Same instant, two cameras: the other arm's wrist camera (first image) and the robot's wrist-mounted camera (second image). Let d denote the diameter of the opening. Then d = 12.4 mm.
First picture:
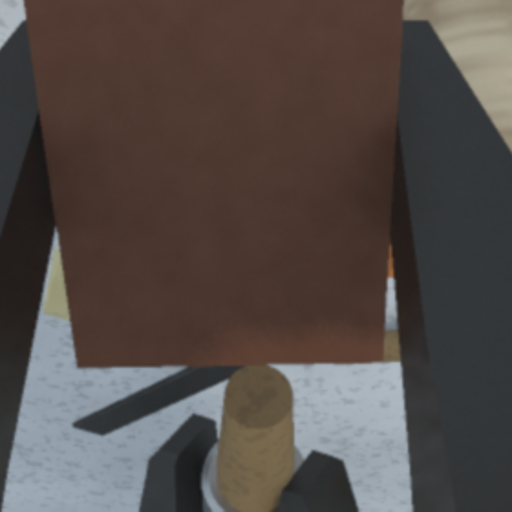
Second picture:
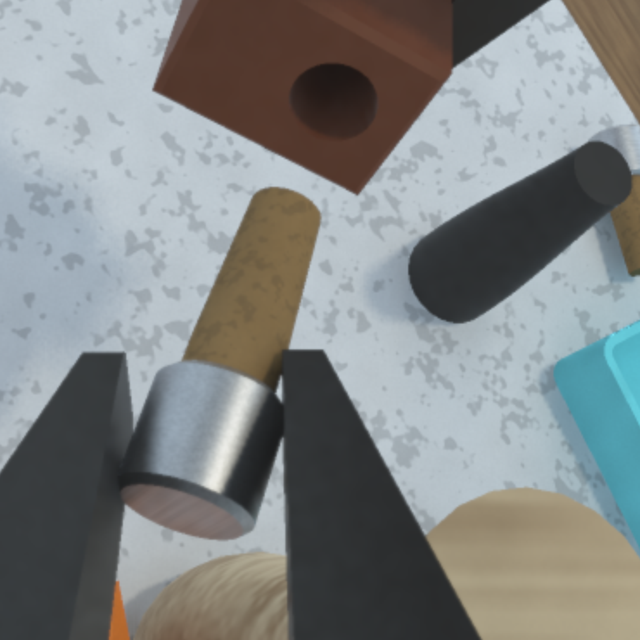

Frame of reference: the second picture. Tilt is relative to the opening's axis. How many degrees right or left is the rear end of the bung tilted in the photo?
8° left.
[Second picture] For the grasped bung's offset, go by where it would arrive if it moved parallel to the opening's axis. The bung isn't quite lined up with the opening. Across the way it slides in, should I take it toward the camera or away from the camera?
toward
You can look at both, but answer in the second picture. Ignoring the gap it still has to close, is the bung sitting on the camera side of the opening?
No
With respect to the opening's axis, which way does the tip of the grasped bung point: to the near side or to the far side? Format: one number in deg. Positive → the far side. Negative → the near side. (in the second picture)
-15
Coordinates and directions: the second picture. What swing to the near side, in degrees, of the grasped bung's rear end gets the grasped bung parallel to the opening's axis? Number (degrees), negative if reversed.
15
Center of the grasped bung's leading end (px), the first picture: (258, 395)
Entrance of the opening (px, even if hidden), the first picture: (278, 299)
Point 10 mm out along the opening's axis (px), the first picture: (278, 359)
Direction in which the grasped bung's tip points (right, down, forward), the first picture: [0.04, -0.66, -0.75]
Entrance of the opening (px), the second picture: (333, 103)
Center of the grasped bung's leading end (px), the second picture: (285, 211)
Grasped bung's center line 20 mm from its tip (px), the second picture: (240, 343)
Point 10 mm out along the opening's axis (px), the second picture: (327, 146)
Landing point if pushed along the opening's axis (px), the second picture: (301, 115)
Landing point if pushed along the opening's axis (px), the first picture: (255, 277)
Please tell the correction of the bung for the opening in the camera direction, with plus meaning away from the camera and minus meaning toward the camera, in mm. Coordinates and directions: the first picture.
-4 mm
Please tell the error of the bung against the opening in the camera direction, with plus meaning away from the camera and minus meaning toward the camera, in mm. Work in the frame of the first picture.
+4 mm
